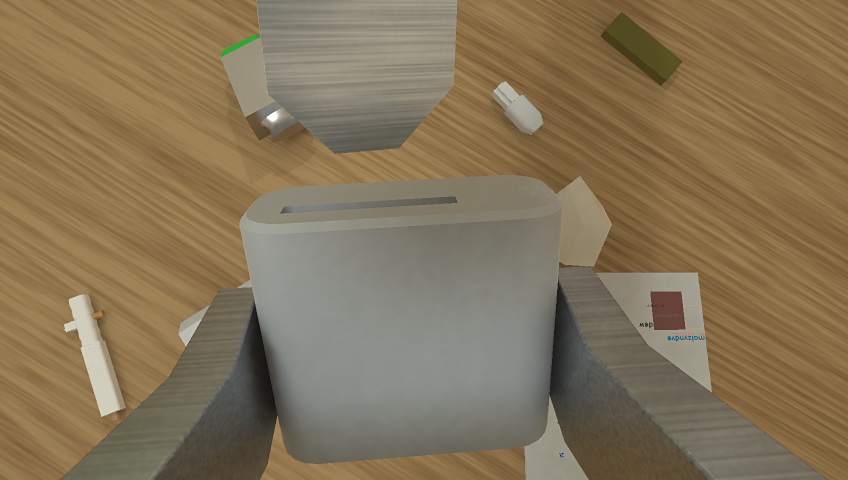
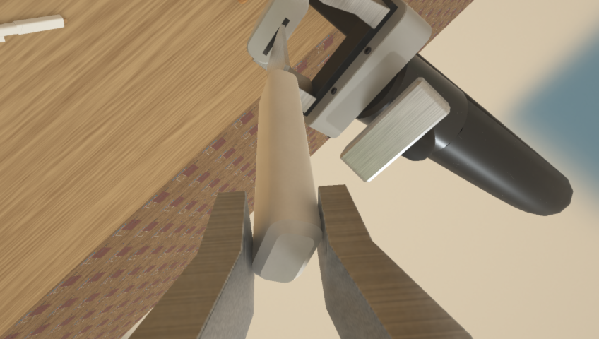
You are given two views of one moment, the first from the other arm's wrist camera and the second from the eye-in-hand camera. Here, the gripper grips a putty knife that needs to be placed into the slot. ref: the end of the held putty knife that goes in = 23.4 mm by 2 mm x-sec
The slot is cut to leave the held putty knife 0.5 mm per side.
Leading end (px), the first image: [366, 150]
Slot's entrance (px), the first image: [369, 204]
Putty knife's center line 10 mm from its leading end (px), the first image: [363, 71]
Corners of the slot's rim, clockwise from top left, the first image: [284, 206], [455, 196], [457, 202], [279, 213]
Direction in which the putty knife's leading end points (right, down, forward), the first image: [-0.02, 0.89, 0.46]
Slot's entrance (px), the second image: [275, 37]
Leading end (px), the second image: [275, 41]
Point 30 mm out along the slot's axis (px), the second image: [271, 55]
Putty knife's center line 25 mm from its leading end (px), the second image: [276, 57]
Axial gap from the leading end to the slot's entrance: 7.8 mm
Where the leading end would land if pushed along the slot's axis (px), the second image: [276, 37]
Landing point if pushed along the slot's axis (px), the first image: [371, 205]

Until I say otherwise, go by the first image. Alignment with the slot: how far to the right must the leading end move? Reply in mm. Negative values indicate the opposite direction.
-0.2

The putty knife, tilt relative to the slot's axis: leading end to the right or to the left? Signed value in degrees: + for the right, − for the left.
-3

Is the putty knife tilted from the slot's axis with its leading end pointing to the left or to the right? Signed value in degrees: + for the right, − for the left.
-3

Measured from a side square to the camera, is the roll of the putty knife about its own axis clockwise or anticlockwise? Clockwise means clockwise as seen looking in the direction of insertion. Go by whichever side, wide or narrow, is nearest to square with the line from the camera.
Anticlockwise

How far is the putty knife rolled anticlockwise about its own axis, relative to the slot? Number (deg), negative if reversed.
15

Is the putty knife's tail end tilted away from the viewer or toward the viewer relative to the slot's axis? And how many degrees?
4 deg toward

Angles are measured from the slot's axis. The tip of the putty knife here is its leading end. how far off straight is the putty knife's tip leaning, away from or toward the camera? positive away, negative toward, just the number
+4°

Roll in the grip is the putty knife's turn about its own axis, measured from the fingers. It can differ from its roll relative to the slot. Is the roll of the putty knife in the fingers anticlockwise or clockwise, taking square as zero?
Clockwise

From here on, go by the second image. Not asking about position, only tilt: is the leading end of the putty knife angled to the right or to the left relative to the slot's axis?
Left
